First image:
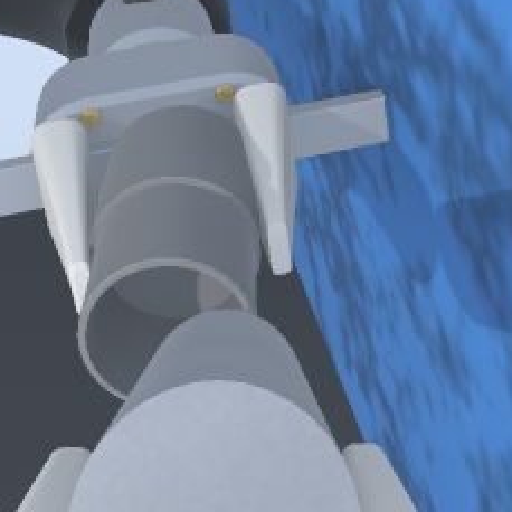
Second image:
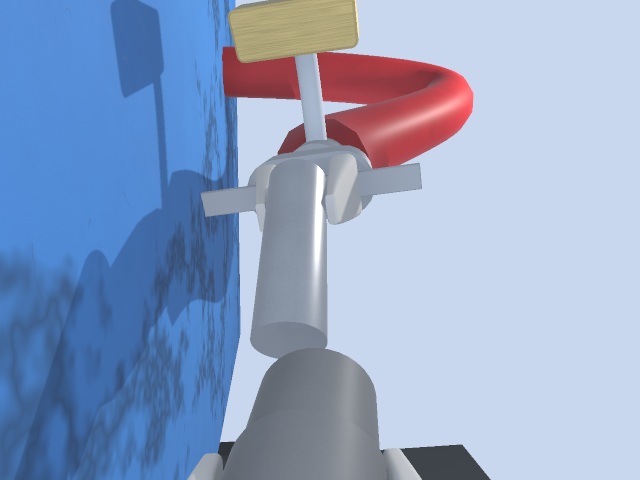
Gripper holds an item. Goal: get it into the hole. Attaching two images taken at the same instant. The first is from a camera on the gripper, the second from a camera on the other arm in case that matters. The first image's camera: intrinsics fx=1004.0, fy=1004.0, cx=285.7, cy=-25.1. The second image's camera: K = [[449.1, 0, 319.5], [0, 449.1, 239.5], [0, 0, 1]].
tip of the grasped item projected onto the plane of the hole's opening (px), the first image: (225, 307)
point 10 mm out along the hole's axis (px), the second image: (320, 377)
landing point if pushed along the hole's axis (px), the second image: (277, 382)
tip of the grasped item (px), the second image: (288, 342)
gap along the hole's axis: 22.0 mm
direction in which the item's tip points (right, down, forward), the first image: [-0.05, 0.24, 0.97]
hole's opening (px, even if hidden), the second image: (317, 398)
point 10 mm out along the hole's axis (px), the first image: (164, 374)
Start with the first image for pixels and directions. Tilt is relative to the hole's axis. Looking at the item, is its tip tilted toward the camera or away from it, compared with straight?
away
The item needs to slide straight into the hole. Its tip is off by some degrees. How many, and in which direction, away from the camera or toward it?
31 degrees, away from the camera.
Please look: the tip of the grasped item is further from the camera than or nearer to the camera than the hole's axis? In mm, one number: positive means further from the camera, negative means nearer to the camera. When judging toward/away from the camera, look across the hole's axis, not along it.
-6.7
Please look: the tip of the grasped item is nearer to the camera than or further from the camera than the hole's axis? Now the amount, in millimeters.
6.7 mm nearer
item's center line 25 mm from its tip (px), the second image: (292, 280)
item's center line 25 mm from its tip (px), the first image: (222, 420)
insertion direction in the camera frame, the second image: [-0.08, 0.30, -0.95]
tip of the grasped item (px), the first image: (224, 391)
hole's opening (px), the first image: (168, 337)
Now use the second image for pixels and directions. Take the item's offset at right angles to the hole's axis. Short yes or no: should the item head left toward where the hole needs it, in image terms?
No
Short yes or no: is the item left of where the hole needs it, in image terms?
Yes
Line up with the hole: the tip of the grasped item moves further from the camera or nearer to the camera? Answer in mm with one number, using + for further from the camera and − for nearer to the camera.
+2.6
